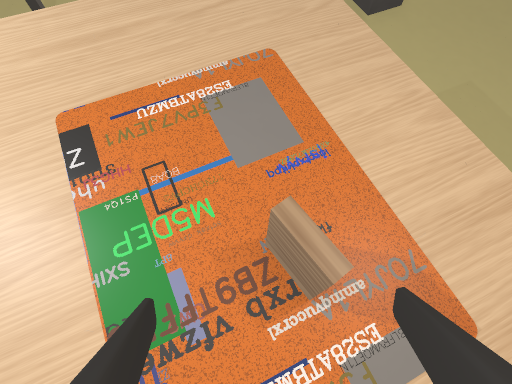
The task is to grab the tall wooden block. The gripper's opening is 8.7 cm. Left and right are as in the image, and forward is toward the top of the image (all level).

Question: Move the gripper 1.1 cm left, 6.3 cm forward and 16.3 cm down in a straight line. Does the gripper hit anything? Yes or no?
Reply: Yes
